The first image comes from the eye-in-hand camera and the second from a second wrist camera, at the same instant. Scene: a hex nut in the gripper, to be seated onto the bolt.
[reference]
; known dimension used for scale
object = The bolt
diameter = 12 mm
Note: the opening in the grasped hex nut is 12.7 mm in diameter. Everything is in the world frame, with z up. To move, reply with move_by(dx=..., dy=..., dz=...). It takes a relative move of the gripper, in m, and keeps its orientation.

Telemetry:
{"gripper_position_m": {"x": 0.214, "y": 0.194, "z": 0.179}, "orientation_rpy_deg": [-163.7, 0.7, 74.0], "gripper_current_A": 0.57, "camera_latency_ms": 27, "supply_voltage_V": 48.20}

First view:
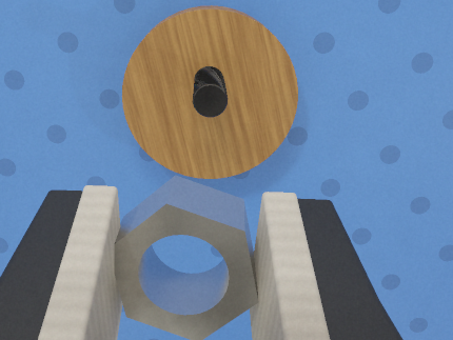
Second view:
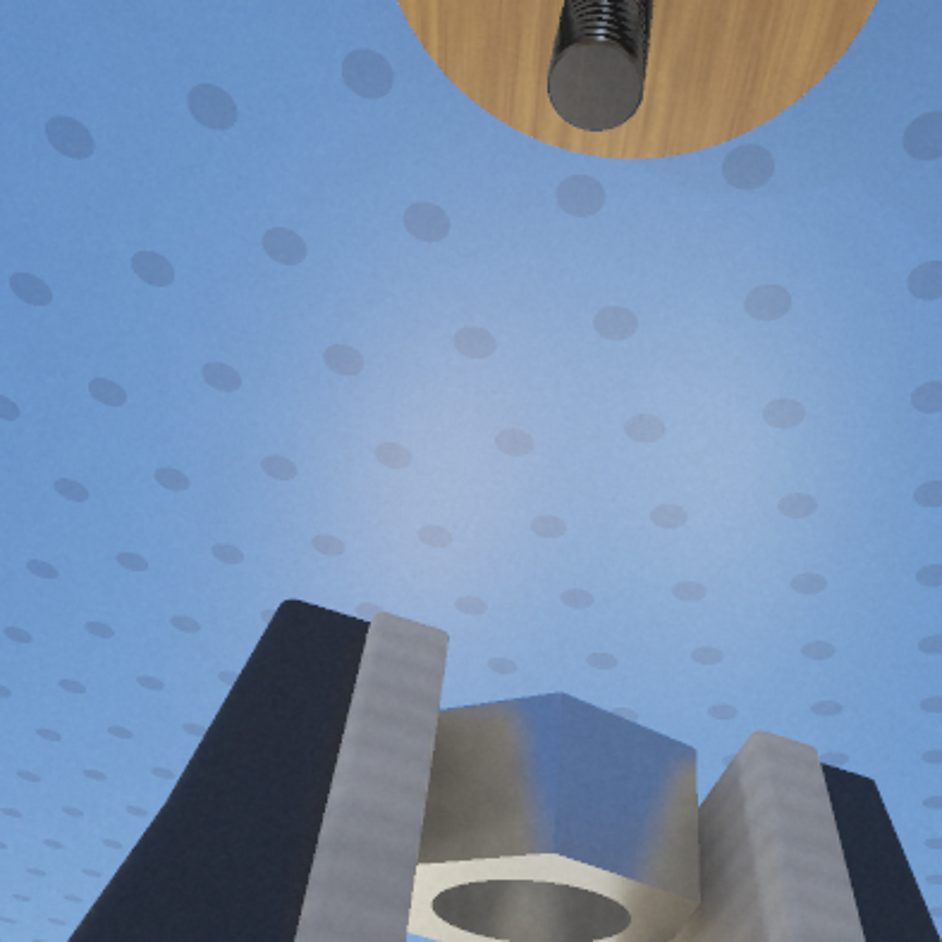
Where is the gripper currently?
{"x": 0.214, "y": 0.194, "z": 0.179}

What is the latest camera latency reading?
27 ms

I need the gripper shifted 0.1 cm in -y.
move_by(dx=0.000, dy=-0.001, dz=0.000)
